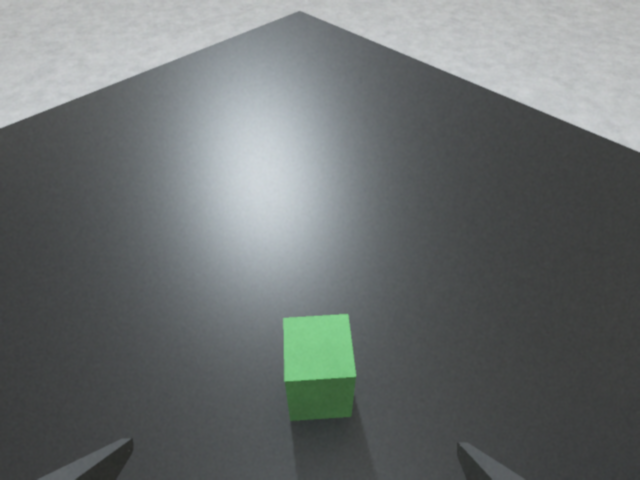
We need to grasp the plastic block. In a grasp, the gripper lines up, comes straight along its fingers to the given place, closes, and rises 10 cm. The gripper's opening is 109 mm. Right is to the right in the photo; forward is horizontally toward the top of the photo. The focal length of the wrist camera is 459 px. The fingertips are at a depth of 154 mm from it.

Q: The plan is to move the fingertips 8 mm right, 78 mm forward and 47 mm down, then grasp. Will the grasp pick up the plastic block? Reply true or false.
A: true

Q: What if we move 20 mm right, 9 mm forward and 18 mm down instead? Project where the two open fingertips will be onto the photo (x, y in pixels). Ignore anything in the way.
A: [205, 434] and [493, 438]
